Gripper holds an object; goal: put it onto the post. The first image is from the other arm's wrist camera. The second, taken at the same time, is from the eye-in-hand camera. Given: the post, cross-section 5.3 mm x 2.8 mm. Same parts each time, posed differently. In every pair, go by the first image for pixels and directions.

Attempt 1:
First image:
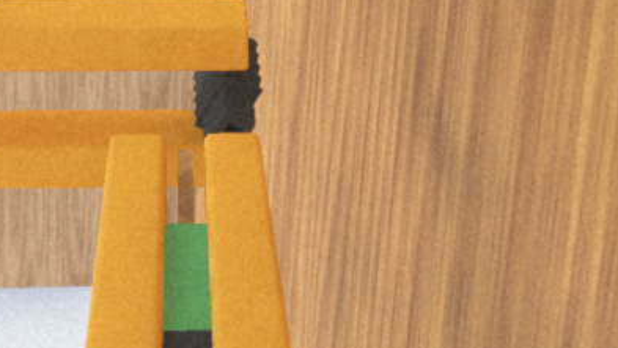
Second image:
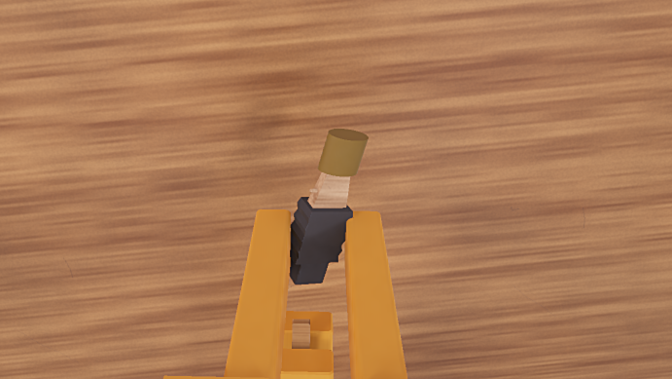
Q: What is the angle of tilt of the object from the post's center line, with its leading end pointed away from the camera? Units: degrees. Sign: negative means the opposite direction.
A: +14
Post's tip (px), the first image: (185, 160)
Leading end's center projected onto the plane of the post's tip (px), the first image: (231, 157)
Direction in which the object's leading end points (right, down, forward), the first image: [0.01, 0.56, -0.83]

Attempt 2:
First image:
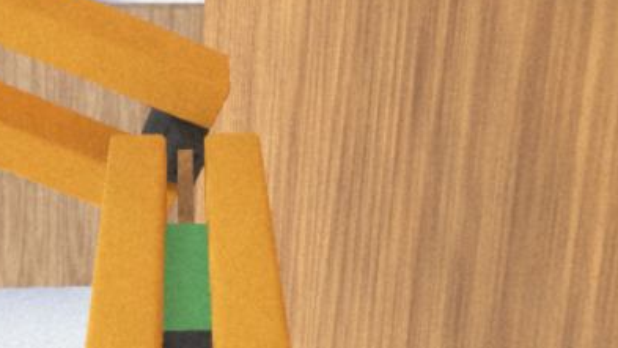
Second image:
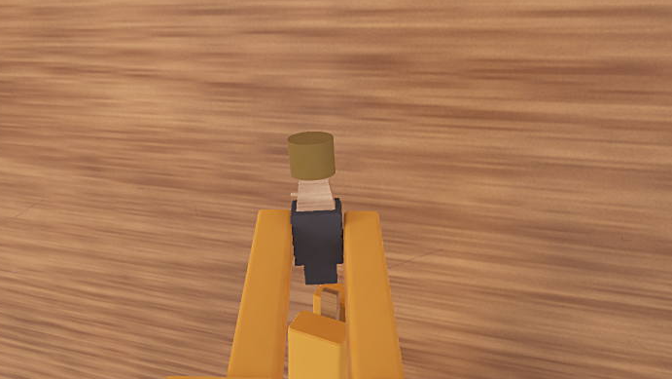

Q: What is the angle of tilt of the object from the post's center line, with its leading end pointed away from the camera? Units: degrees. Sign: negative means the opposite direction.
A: -1

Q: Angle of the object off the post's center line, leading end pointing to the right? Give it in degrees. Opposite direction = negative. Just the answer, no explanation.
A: +7
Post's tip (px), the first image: (185, 160)
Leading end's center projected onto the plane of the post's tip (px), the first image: (186, 174)
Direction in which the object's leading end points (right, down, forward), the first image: [0.12, 0.31, -0.94]

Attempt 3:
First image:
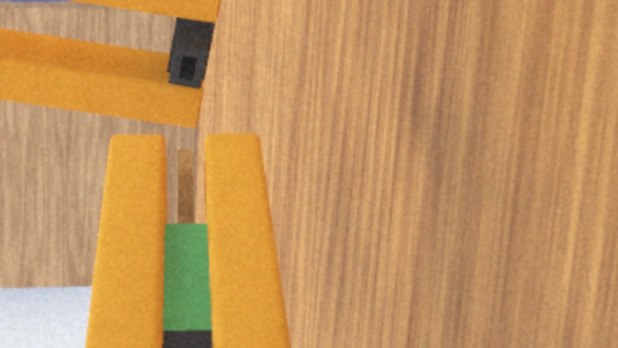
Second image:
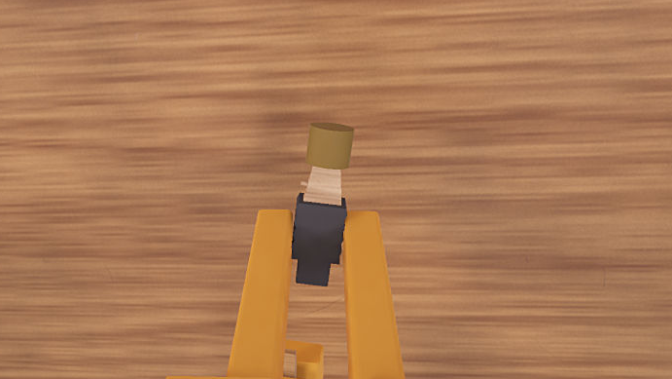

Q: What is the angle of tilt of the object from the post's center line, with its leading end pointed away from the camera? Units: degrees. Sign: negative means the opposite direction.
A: +5

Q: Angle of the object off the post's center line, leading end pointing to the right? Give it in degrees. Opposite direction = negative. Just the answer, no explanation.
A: -5
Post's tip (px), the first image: (185, 160)
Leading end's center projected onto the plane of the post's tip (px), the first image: (188, 126)
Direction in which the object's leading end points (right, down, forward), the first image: [-0.08, 0.42, -0.90]
